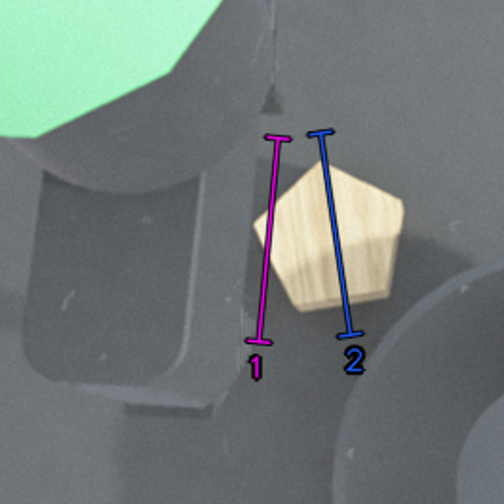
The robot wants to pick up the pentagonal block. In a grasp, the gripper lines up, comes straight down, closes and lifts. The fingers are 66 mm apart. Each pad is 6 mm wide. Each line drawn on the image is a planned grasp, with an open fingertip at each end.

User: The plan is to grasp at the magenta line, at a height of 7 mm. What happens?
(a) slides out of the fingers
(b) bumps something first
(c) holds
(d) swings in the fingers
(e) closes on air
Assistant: a
